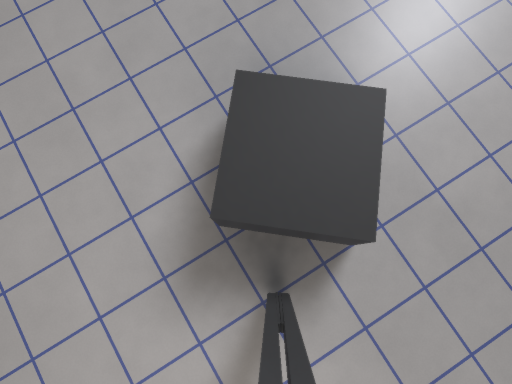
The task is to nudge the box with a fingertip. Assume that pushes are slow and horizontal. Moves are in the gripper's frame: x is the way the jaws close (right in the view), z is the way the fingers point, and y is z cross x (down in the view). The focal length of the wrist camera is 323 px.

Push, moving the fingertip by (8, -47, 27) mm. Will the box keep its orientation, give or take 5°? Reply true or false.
true

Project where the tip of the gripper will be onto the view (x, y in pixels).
(292, 194)

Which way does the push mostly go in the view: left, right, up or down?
up

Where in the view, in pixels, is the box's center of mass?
(297, 162)
